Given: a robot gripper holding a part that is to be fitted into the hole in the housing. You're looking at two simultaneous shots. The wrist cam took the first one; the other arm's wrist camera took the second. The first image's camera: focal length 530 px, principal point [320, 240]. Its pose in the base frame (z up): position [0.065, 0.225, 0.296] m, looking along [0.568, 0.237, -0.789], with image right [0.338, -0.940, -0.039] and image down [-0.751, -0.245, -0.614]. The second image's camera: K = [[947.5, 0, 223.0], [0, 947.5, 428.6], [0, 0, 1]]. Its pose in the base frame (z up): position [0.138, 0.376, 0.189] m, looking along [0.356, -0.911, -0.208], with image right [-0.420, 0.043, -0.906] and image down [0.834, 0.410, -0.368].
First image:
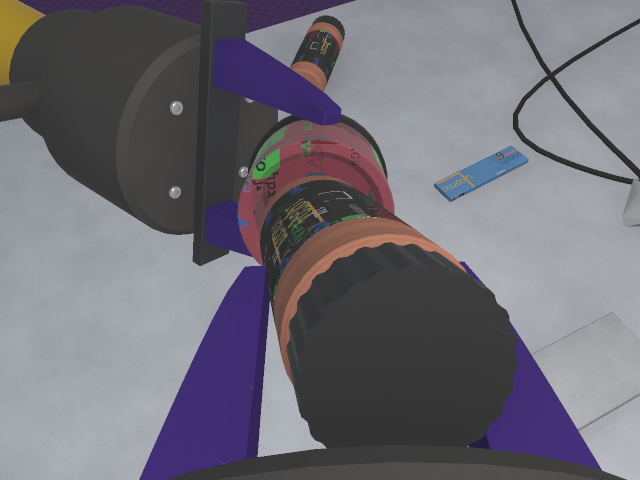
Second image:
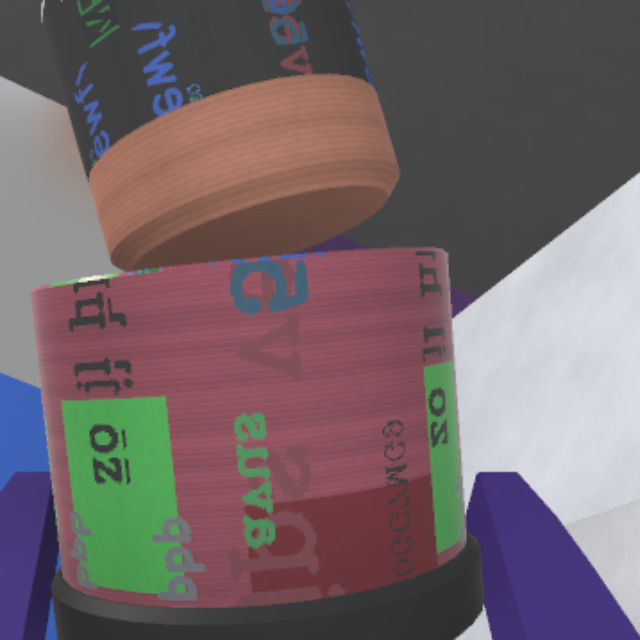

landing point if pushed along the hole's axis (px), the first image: [316, 227]
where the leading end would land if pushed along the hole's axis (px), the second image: [262, 270]
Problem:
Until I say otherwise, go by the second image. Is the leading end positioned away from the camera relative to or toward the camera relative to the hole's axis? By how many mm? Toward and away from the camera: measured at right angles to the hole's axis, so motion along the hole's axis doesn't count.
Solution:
away, 0.8 mm
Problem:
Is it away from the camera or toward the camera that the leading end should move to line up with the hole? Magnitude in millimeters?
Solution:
toward, 0.8 mm
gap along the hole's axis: 3.8 mm
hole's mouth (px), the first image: [316, 218]
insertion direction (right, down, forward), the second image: [0.09, 0.99, 0.11]
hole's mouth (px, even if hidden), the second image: [236, 272]
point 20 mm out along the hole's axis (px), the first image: [315, 245]
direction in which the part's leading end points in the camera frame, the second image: [0.27, 0.96, -0.03]
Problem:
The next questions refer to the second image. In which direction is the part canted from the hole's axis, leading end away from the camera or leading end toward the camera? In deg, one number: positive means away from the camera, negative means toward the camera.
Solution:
-8
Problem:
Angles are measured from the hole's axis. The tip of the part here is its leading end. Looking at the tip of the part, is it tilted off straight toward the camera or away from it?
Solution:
Toward
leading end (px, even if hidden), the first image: [316, 232]
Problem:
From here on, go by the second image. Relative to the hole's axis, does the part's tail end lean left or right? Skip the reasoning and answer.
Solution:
left
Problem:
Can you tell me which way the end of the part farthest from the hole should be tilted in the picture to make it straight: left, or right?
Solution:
Right
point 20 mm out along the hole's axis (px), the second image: [220, 98]
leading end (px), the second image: [259, 238]
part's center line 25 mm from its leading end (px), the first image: [331, 255]
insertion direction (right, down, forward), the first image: [0.01, -0.40, 0.91]
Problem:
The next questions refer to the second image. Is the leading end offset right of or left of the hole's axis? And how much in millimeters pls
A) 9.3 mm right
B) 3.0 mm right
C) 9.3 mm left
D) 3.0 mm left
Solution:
B
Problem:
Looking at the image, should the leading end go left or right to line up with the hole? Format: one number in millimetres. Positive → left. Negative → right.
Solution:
3.0
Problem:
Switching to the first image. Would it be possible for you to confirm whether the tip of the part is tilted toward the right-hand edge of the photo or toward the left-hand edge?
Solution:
It is tilted toward the left-hand edge.
